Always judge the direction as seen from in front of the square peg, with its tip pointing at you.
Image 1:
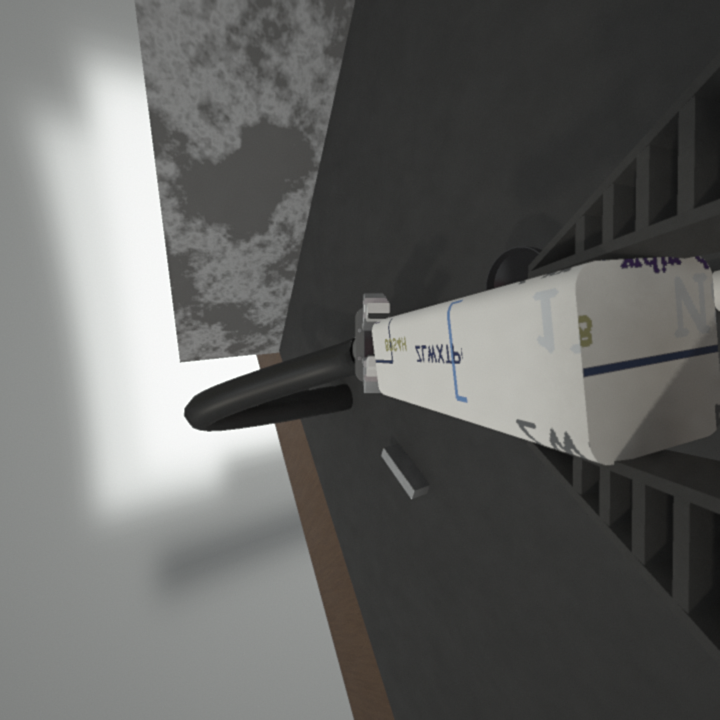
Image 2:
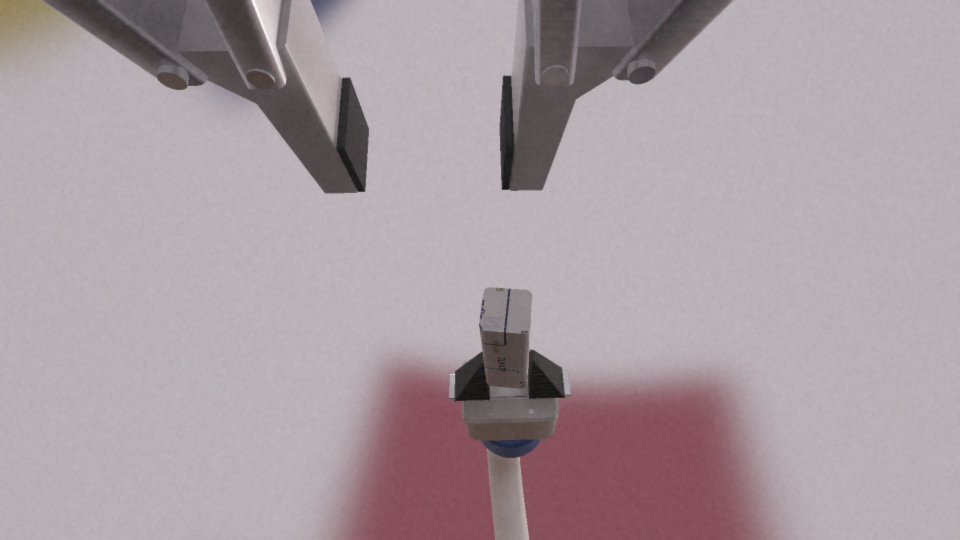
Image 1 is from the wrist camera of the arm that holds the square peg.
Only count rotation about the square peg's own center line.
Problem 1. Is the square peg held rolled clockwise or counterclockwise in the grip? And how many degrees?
7° clockwise
